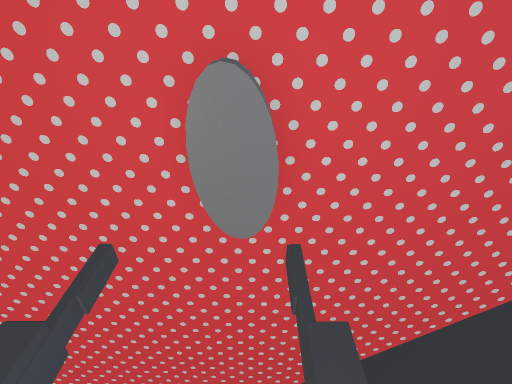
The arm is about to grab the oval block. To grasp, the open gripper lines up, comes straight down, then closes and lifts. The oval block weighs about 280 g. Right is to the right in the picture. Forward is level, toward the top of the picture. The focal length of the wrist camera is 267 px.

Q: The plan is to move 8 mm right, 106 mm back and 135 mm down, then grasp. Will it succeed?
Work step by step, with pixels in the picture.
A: Open fingertips: [196, 233] and [276, 233]
Their height above the table: 11 mm
Way in: clear.
The fingers overlap it by 14 mm from their tips.
They only catch its edge, so the first finger pushes it aside.
Answer: No.

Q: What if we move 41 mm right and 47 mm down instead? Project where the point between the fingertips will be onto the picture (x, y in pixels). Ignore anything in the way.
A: [269, 203]

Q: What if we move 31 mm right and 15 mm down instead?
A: [255, 234]

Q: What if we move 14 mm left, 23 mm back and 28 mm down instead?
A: [191, 246]

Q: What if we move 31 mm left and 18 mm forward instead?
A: [138, 228]

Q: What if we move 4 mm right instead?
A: [208, 252]

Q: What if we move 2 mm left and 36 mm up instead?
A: [181, 311]

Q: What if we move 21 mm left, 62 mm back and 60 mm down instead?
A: [196, 252]

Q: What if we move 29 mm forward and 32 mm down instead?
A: [204, 180]
